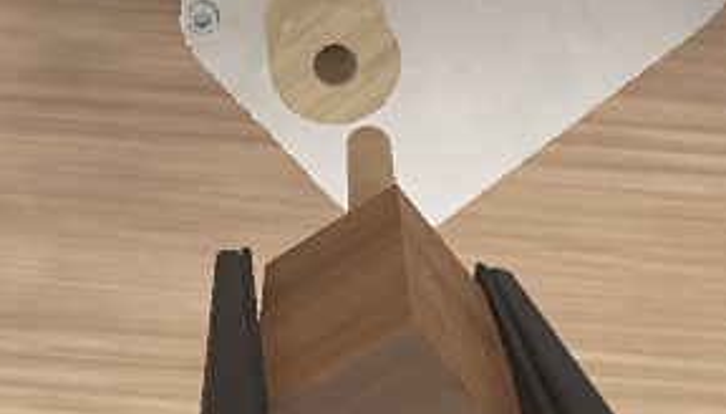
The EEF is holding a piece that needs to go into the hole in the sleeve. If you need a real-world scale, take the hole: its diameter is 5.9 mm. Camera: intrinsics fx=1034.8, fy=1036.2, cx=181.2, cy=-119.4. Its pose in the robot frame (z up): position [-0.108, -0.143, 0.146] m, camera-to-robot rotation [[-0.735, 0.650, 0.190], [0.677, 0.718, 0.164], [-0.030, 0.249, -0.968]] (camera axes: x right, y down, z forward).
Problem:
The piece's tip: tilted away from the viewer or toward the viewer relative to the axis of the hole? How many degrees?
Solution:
2.1 degrees away
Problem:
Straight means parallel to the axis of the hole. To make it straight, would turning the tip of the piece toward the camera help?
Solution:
Yes
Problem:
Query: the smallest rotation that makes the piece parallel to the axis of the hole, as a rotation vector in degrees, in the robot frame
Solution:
[-5, -4, 0]
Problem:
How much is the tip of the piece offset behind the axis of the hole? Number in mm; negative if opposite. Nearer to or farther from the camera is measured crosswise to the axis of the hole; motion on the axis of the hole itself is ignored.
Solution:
4
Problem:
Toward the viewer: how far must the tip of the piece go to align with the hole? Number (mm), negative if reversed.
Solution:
4
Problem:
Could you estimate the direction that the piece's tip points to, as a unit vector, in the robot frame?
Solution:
[-0.08, 0.08, -0.99]
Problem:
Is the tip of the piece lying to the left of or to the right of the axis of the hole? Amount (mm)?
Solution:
1 mm right
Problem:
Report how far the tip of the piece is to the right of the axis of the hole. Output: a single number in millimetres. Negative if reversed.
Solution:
1
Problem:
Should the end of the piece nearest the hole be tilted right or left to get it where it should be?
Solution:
left
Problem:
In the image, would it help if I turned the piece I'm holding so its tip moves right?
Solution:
No
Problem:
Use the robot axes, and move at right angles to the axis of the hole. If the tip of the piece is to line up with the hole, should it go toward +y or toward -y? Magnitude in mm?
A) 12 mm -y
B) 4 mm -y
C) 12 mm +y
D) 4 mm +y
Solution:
B
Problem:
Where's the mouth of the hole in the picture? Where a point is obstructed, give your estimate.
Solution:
(335, 66)
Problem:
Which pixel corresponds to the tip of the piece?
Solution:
(368, 144)
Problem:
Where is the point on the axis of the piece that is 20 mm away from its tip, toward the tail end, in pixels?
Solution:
(375, 241)
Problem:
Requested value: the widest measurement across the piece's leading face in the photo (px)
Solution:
45
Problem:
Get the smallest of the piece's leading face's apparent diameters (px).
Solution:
40
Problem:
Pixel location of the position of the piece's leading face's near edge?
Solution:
(363, 124)
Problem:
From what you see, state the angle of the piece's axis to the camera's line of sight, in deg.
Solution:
28.1
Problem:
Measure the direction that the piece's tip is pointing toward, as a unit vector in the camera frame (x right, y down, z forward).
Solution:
[0.14, -0.24, 0.96]
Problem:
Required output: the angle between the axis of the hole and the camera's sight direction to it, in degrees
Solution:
25.3
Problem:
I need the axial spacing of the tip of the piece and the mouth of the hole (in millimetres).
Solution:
16
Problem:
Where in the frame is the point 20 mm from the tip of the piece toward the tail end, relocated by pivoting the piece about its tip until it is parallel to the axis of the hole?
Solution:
(397, 243)
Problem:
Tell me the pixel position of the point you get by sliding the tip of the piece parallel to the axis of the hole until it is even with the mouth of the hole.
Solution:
(351, 87)
